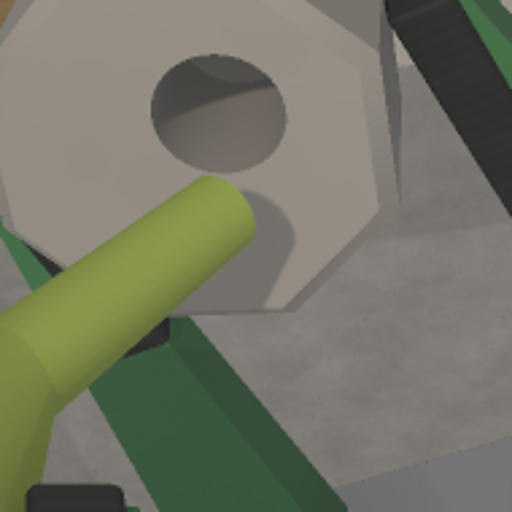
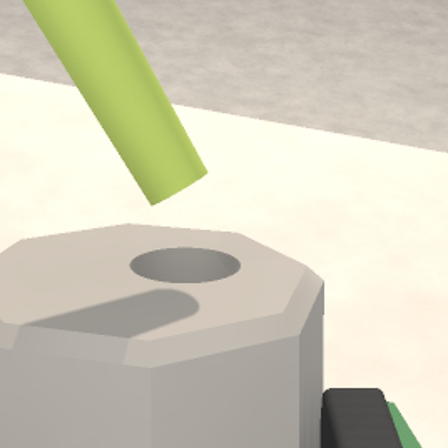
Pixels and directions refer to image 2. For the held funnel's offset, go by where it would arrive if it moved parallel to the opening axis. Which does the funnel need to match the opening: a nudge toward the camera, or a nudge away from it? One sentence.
It needs a nudge away from the camera.
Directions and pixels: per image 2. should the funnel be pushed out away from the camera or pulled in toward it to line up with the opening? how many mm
pushed out away from the camera, 5 mm
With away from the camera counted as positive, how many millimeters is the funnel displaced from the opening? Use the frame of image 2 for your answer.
-5 mm
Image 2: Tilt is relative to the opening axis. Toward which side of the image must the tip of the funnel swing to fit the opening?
Left
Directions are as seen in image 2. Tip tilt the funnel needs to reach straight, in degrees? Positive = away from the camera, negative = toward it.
+10°
